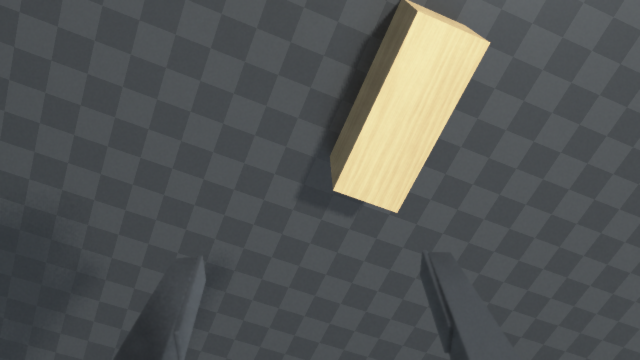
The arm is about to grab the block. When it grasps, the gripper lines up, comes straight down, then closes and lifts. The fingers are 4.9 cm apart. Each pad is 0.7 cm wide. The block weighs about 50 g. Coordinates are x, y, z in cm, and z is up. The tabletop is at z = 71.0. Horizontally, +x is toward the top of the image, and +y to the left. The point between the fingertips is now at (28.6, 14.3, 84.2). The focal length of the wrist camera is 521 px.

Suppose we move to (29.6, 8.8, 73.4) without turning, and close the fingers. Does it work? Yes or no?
No

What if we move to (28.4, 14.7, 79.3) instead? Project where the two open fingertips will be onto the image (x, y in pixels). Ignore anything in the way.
(220, 177) and (377, 174)

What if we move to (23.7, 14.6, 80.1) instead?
(232, 312) and (376, 308)
